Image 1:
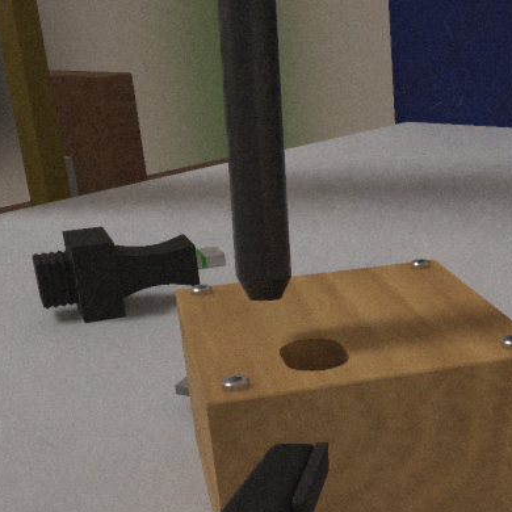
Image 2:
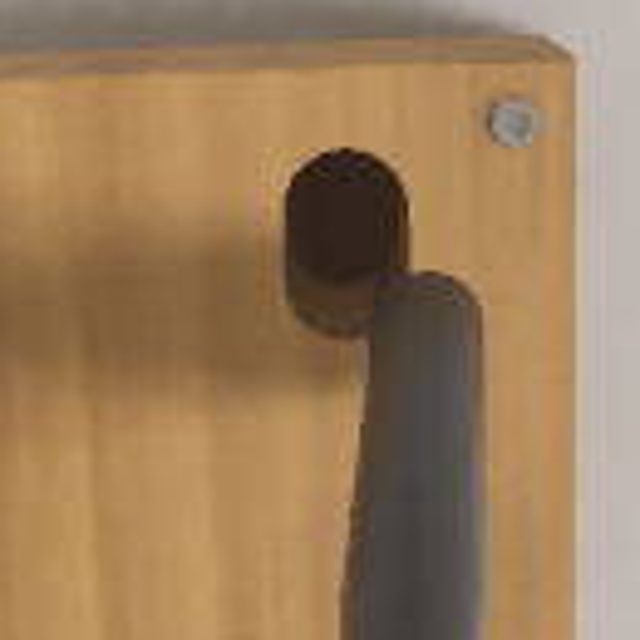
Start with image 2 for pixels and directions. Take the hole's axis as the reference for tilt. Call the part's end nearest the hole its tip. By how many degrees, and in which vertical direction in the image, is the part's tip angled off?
9° up

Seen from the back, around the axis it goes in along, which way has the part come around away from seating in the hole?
Clockwise

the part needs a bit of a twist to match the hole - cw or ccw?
ccw

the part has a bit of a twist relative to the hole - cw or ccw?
cw

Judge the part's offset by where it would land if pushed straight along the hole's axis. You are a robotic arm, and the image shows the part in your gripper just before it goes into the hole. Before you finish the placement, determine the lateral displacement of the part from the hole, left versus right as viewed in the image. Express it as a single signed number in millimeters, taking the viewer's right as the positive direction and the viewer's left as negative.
+7.1 mm

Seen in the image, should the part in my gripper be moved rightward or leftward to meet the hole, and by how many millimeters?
Leftward, 7.1 mm

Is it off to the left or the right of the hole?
right

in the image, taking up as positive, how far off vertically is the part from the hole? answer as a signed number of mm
-7.1 mm

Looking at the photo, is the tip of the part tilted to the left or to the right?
To the right.
